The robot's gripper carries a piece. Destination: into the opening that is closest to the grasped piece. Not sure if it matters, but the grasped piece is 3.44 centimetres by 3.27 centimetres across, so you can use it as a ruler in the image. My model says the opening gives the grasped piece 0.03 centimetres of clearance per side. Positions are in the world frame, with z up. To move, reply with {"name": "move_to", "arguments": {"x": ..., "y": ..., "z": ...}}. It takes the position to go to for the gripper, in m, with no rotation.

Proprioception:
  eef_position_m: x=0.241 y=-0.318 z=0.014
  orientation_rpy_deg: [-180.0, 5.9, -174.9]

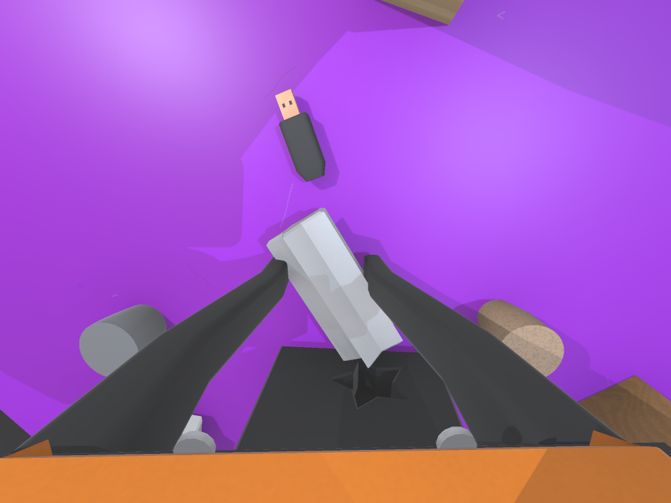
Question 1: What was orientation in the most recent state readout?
[-180.0, 5.9, -174.9]
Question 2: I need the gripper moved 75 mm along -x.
{"name": "move_to", "arguments": {"x": 0.166, "y": -0.318, "z": 0.014}}
